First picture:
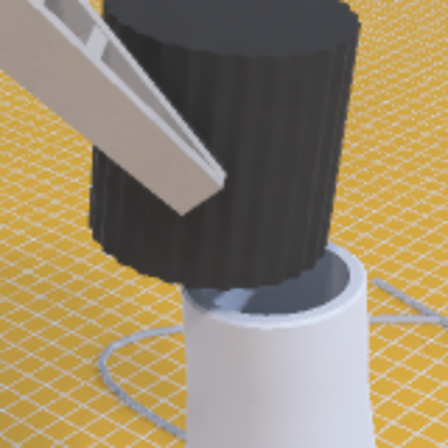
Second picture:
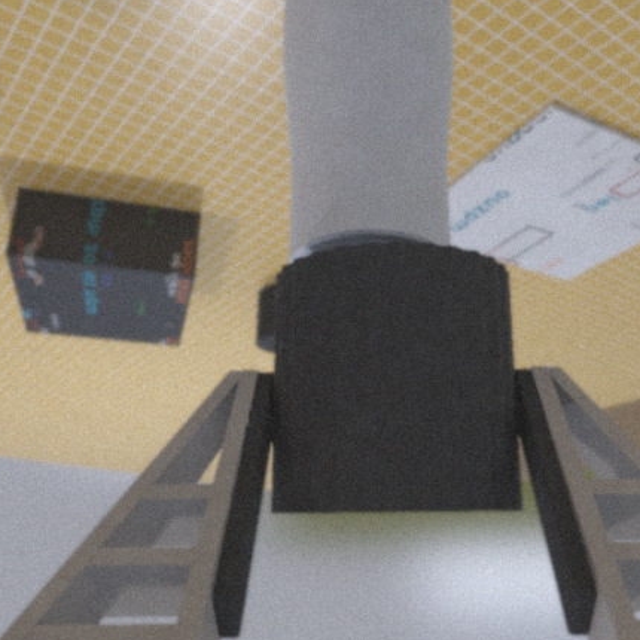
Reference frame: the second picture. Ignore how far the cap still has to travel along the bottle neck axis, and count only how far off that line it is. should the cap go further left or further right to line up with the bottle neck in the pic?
further left
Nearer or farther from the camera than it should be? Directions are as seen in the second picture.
nearer
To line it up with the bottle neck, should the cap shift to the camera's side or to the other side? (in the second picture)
the other side
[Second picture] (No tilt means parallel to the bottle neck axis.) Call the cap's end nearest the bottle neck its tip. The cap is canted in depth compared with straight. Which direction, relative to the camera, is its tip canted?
Toward the camera
